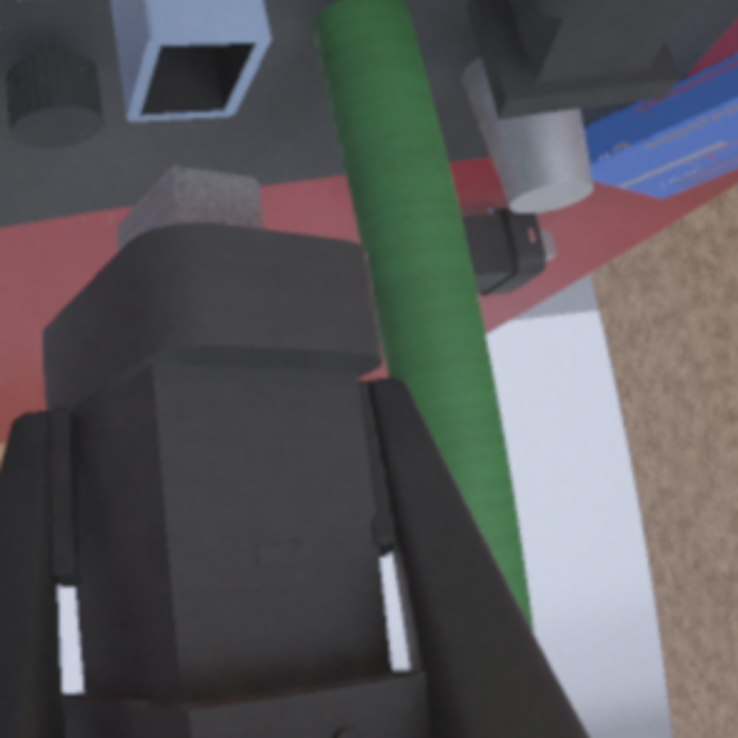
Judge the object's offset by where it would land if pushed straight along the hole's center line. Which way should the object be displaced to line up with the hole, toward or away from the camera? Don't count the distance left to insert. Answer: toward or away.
toward
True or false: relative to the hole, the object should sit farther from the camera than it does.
False
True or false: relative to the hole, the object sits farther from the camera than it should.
True
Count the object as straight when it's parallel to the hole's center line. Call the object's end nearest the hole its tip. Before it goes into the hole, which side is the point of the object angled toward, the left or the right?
It's angled toward the right.
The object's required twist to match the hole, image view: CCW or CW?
CCW
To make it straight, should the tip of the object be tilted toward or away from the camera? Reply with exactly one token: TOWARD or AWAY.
TOWARD
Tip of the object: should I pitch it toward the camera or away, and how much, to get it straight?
Toward, 4°
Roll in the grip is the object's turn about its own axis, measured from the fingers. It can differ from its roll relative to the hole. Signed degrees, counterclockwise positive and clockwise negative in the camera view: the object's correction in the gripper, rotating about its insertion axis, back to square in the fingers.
28°
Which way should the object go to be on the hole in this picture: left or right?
right
